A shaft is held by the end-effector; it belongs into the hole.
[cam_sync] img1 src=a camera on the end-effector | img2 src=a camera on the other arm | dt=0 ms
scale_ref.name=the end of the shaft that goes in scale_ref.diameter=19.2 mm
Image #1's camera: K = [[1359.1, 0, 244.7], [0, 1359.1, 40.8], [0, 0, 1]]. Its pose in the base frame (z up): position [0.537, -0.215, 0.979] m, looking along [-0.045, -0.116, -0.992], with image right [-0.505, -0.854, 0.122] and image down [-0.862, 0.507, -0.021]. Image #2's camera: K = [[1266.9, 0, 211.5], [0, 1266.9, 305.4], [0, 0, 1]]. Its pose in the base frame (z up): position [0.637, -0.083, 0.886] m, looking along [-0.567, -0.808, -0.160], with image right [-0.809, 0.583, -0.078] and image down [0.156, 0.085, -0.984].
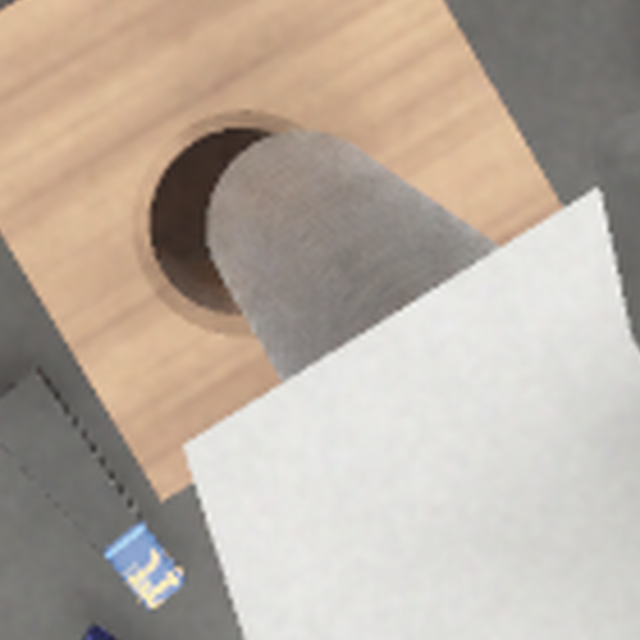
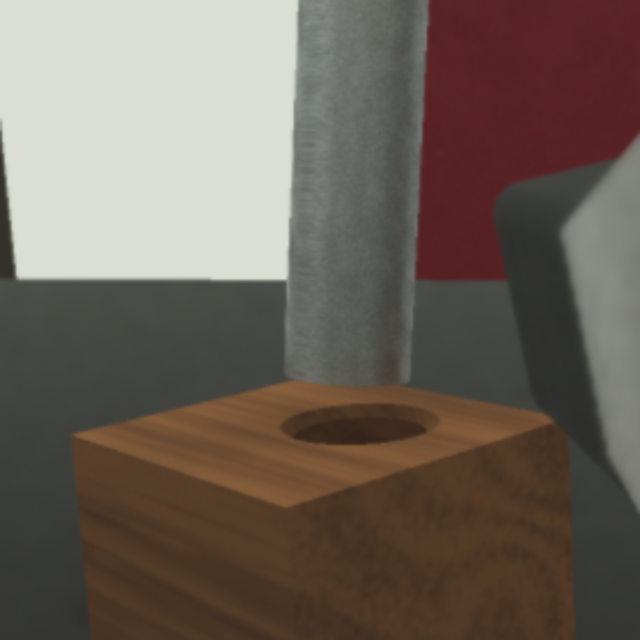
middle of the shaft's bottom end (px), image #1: x=300, y=223
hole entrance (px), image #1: x=245, y=223
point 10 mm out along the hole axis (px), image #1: x=257, y=234
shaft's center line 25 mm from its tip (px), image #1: x=363, y=291
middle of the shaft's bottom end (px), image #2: x=346, y=376
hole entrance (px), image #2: x=359, y=423
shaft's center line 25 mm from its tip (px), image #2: x=353, y=211
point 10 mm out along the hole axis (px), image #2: x=355, y=357
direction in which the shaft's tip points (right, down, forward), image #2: [-0.03, 0.99, 0.10]
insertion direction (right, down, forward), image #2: [0.08, 0.98, 0.16]
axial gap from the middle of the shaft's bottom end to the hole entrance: 6.2 mm
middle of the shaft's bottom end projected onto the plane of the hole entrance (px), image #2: x=348, y=415
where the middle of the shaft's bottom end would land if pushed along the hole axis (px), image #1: x=291, y=216
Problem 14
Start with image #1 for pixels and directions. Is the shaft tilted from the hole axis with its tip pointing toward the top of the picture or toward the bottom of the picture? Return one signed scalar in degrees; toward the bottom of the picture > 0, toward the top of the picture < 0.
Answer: -7
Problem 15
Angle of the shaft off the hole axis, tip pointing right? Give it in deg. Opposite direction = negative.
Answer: -3
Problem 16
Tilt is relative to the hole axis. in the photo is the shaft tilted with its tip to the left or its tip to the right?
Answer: left
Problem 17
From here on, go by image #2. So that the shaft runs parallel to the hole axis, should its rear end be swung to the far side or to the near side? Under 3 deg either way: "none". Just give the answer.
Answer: near side
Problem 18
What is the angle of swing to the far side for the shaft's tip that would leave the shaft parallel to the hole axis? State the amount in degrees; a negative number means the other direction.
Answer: +4
